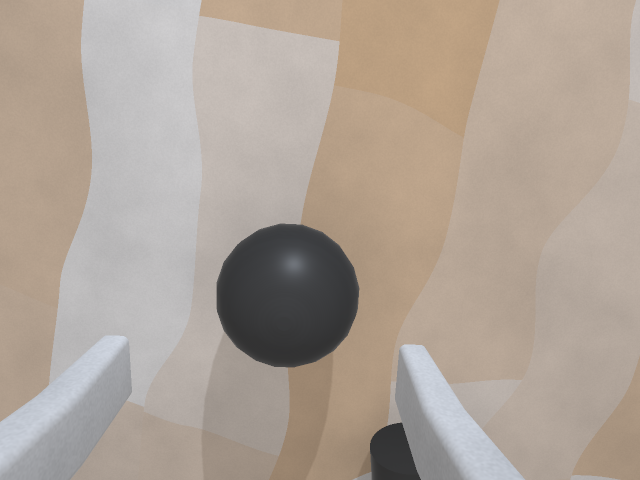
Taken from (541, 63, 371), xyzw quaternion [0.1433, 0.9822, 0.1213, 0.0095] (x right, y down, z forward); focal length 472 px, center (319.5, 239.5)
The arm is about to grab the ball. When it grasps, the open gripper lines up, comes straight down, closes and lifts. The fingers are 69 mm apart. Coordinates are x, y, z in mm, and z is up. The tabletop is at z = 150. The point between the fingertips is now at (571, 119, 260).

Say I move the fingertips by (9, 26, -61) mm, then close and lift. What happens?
It slips out of the fingers as they lift.
